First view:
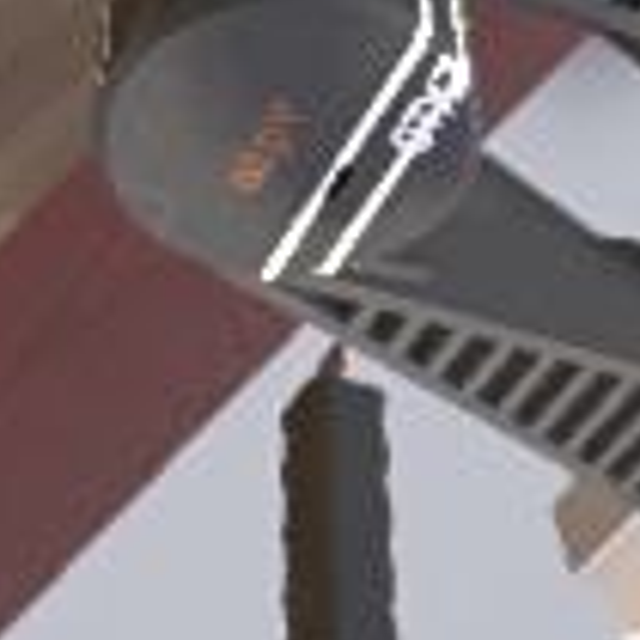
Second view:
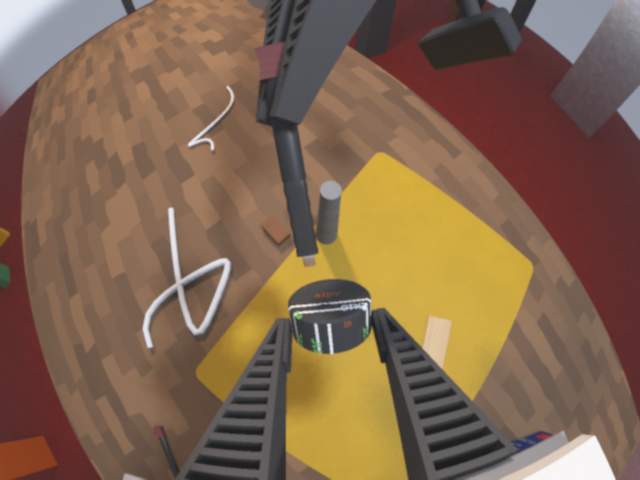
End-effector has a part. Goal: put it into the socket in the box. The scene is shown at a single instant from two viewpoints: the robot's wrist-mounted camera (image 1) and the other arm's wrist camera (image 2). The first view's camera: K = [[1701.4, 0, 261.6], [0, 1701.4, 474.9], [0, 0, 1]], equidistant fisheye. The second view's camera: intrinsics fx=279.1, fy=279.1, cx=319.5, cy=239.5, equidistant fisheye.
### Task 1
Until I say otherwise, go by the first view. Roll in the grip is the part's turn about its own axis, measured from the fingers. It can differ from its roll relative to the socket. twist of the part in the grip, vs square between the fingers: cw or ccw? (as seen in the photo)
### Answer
cw
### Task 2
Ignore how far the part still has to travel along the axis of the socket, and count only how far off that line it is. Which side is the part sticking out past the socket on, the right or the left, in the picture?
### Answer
left
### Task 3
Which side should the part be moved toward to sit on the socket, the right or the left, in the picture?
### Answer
right
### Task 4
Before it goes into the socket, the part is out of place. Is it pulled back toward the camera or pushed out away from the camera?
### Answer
Pushed out
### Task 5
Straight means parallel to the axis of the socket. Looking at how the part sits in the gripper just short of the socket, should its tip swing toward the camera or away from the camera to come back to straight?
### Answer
Its tip should swing 3° away from the camera.
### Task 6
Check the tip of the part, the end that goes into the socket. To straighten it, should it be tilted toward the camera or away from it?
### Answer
Away from it
